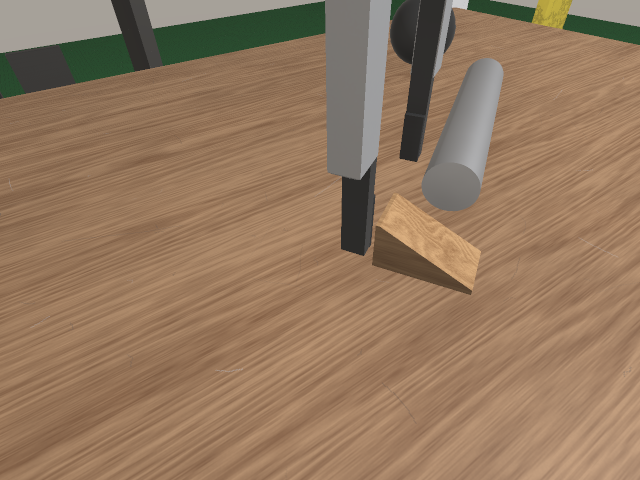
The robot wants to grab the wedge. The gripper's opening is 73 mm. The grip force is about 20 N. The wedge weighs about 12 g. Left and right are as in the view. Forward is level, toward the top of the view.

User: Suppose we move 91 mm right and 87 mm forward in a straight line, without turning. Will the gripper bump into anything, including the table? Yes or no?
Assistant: Yes
